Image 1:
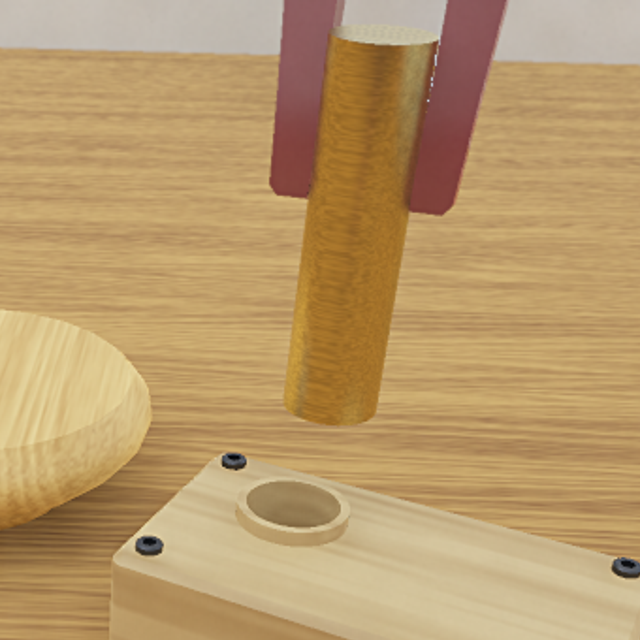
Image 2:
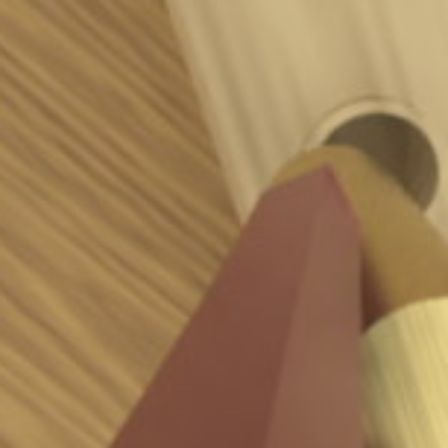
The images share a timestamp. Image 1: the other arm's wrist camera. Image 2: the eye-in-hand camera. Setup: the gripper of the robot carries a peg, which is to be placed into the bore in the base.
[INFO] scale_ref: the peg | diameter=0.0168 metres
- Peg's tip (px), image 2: x=331, y=212
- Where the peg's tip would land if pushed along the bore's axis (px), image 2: x=315, y=183
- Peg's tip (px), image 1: x=329, y=405
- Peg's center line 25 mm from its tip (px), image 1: x=348, y=271
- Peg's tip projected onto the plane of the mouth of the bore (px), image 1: x=317, y=487
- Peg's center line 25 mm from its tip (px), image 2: x=364, y=268
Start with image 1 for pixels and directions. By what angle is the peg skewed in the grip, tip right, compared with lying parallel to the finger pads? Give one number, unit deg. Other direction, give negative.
0
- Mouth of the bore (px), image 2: x=376, y=175
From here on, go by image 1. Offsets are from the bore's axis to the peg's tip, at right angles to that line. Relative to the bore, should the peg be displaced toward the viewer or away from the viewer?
Toward the viewer
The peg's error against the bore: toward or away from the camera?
Away
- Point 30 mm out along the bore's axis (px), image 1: x=313, y=351
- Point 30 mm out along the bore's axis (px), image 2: x=419, y=229
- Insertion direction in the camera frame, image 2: [-0.20, -0.19, 0.96]
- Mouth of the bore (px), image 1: x=293, y=503
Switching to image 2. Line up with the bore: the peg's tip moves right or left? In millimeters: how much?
8.2 mm right
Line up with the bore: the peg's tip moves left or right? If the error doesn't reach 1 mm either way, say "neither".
Right
